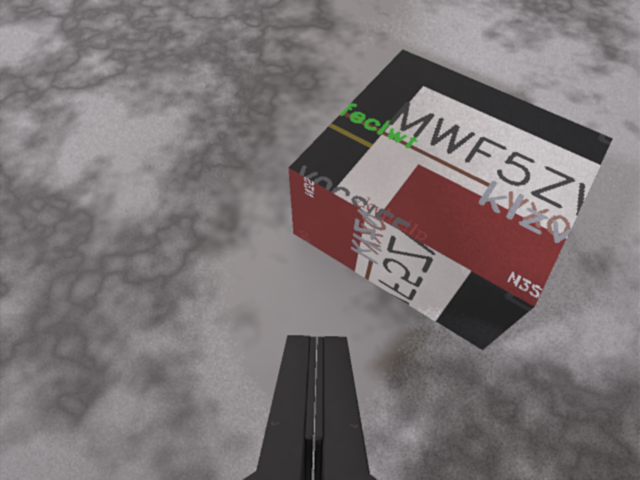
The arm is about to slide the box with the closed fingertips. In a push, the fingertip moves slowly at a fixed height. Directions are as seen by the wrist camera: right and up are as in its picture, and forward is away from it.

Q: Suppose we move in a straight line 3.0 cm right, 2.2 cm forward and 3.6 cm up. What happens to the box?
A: It slides along with almost no turn.
